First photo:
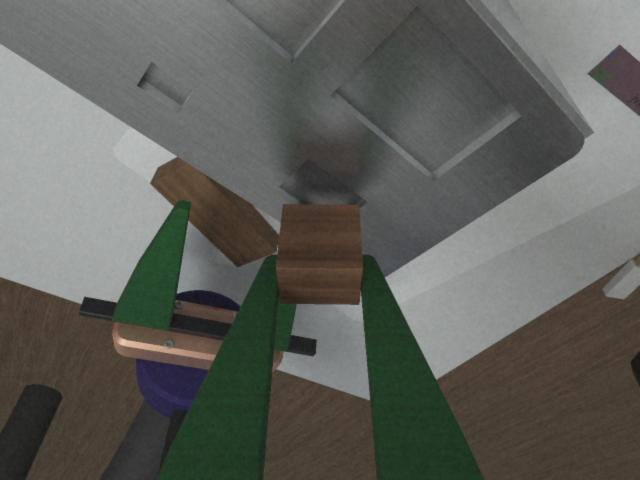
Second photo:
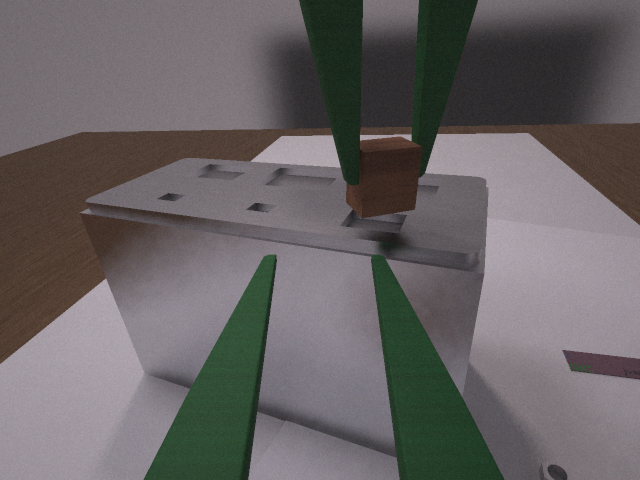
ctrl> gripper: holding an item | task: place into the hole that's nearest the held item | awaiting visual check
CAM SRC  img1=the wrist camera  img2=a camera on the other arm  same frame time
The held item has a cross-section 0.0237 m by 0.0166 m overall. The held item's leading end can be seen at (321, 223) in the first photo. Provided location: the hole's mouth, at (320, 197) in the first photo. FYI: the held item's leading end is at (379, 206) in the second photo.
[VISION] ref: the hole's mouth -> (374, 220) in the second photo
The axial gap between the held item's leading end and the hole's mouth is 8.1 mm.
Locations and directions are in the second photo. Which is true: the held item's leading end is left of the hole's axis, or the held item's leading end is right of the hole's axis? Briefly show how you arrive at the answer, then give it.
Leading end at (379, 206), hole at (374, 220)
Gap along the axis ≈ 8.1 mm
Pushed straight in, it lands at (379, 223)
Its miss has a component of 5.4 px right
Scale that way ≈ 2.33 px/mm
Offset = 5.4 / 2.33 = 2.3 mm
Answer: right
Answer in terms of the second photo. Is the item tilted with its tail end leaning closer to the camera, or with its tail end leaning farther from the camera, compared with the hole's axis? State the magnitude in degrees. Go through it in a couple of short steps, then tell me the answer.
Leading end at (379, 206)
20 mm back along its center line: (382, 159)
If it were straight, that would be at (380, 159)
The difference has a component of 0.1 px closer to the camera
At about 0.74 px/mm, that's 0.1 / 0.74 = 0.1 mm
Its tail end leans asin(0.1 / 20) = 0° that way
Answer: 0°
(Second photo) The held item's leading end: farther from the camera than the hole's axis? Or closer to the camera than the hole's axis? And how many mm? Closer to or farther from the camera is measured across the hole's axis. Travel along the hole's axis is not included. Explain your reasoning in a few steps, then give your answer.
The second photo: leading end at (379, 206), hole at (374, 220)
The first photo: leading end at (321, 223), hole at (320, 197)
Let g be the gap along the axis, d the offset away from the second photo's camera, and s the offset to the right in the second photo
s ≈ 2.3 mm
In the second photo it looks 5.8 mm out along the axis: 0.9 g + 0.43 d = 5.8
In the first photo it looks 8.2 mm out along the axis: 0.64 g - 0.71 d + 0.29 s = 8.2
Solving: g = 8.0 mm, d = -3.4 mm
Answer: 3.4 mm closer
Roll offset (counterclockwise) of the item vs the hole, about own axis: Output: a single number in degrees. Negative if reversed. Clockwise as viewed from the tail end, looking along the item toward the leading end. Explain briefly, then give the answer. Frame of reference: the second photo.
Across its leading end, its midline runs from (353, 210) to (404, 202)
Matched to the hole, that would run from (352, 202) to (408, 210)
So it's rolled about 41° counterclockwise
Answer: 41
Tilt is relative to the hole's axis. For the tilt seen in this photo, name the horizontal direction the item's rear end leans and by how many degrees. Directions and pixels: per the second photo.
Right, 3°
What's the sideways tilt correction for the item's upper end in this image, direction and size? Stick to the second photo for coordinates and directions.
Left, 3°
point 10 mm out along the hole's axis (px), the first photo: (318, 217)
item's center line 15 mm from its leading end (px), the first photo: (320, 258)
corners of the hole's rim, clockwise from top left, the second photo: (352, 209), (407, 215), (398, 233), (339, 225)
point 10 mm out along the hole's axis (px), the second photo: (374, 199)
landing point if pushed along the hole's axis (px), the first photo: (322, 206)
